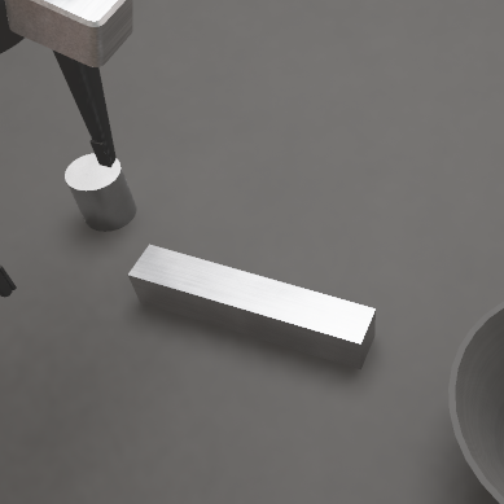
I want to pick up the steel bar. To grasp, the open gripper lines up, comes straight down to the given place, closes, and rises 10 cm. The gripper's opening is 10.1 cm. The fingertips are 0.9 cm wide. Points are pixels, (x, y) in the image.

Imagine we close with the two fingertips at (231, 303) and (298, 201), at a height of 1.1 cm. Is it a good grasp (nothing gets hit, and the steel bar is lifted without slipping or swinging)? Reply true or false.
false
